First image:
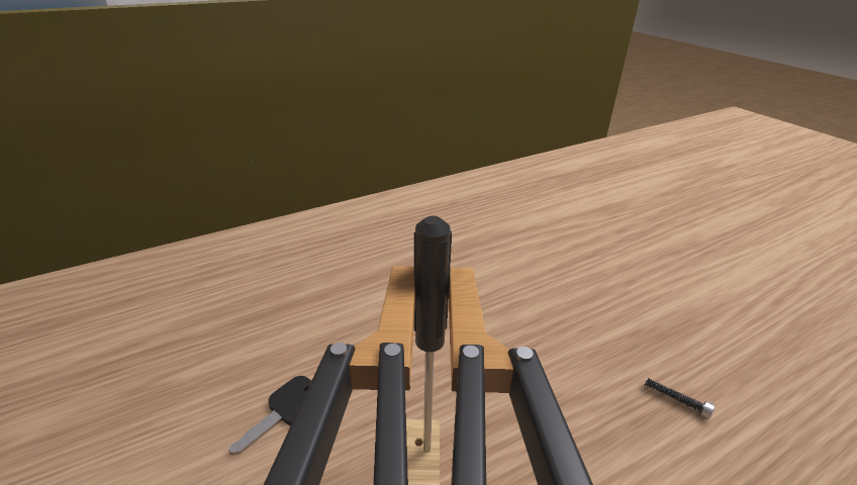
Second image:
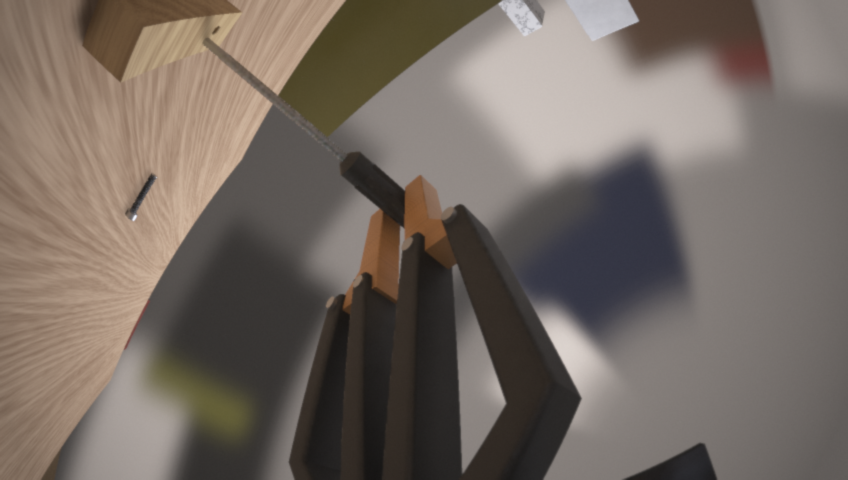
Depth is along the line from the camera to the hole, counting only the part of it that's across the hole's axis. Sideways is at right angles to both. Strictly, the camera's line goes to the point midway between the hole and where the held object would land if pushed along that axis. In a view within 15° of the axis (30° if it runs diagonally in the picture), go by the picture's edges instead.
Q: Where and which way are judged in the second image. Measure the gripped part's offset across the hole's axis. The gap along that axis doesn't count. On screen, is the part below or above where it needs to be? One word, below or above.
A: below
